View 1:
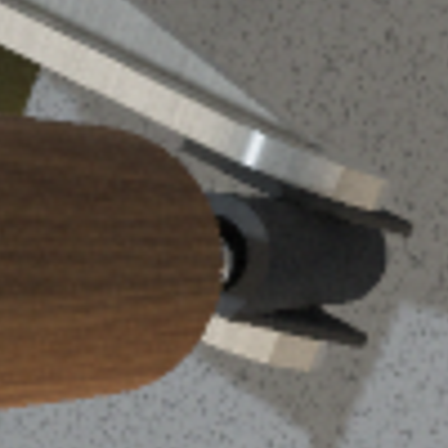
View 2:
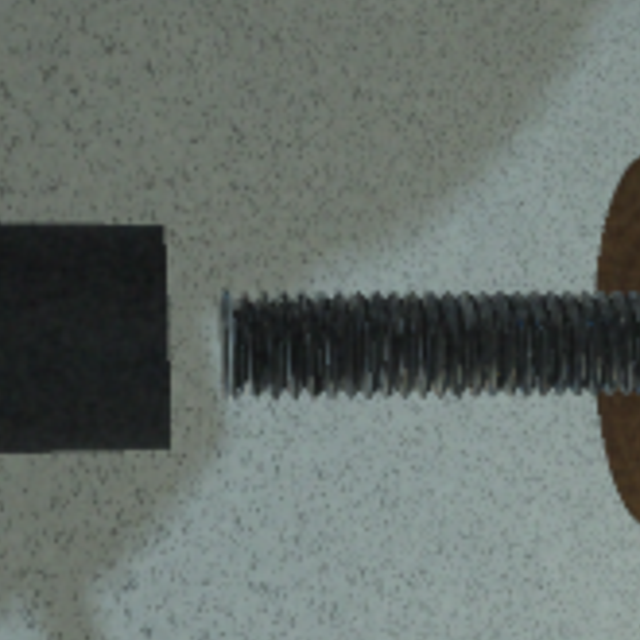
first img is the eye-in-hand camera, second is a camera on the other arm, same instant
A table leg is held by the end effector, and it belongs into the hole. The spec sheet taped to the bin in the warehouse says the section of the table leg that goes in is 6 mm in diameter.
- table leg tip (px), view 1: [201, 260]
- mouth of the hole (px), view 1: [209, 253]
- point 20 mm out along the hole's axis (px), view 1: [119, 254]
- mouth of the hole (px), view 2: [167, 337]
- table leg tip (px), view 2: [222, 346]
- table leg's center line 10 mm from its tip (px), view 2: [415, 344]
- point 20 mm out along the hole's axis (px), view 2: [548, 336]
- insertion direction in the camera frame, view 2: [-0.94, 0.03, -0.33]
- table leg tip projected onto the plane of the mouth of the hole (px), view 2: [167, 347]
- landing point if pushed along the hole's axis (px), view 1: [212, 260]
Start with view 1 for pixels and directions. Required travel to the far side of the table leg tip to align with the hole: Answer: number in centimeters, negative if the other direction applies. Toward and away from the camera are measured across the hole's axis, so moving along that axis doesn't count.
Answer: 0.0
